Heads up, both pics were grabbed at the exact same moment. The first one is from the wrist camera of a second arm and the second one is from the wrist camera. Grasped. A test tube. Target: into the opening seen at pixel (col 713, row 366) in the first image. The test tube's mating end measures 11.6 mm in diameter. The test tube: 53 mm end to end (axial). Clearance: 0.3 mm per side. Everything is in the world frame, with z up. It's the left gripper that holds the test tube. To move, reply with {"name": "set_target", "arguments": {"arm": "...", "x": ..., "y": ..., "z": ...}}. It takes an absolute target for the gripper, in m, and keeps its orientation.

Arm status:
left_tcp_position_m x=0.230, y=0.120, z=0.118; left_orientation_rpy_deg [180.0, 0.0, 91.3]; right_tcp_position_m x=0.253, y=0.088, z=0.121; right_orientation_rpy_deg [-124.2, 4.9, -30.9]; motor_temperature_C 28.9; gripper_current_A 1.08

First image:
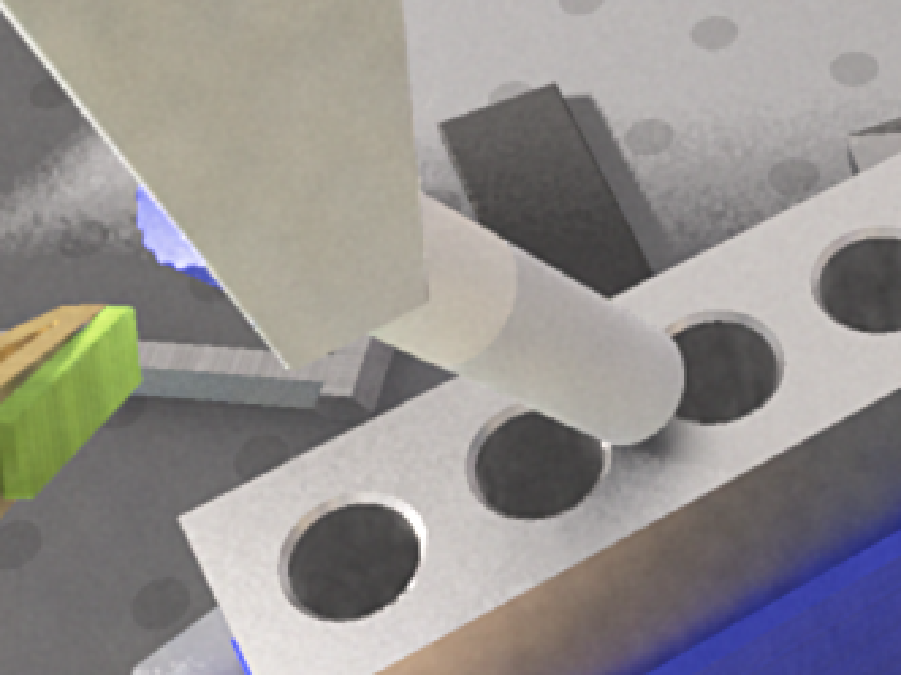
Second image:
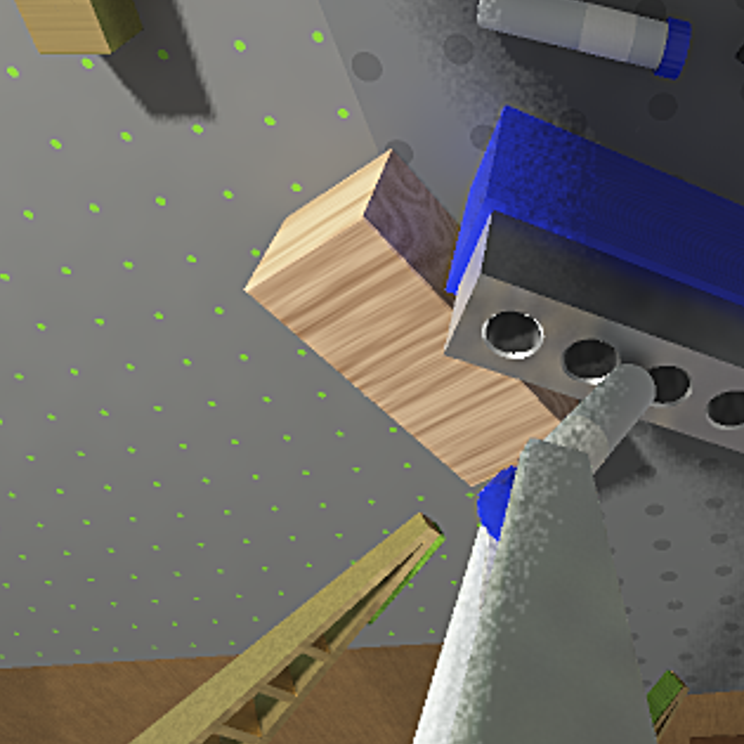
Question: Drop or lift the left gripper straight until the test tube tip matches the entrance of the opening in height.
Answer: {"name": "set_target", "arguments": {"arm": "left", "x": 0.230, "y": 0.120, "z": 0.115}}
